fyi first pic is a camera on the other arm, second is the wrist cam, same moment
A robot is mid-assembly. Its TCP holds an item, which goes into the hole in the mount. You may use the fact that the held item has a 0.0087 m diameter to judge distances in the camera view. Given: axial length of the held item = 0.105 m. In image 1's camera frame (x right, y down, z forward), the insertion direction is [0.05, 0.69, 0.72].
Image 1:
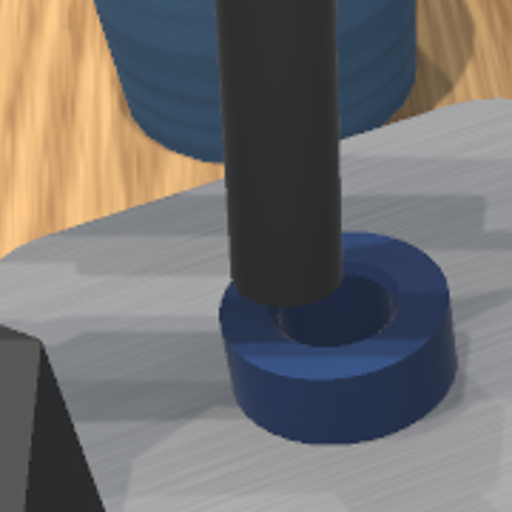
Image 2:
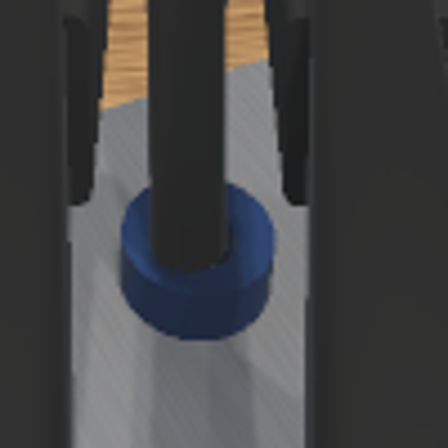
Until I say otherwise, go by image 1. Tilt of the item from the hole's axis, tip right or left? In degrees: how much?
Left, 6.1°
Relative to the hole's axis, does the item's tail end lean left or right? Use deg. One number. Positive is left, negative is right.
-6.1
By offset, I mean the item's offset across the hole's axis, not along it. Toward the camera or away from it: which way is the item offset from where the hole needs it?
Away
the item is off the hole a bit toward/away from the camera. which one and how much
away, 2.1 mm
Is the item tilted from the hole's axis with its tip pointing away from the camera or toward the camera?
Toward
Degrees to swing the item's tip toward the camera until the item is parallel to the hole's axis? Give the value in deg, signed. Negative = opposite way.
-2.6
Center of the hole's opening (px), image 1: [334, 303]
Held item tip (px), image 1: [286, 274]
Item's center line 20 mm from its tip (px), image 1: [277, 48]
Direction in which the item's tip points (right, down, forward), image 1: [-0.05, 0.74, 0.68]
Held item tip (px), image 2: [188, 244]
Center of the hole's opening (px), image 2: [198, 232]
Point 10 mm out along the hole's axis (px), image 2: [204, 165]
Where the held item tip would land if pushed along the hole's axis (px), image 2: [187, 256]
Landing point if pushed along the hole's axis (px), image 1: [289, 292]
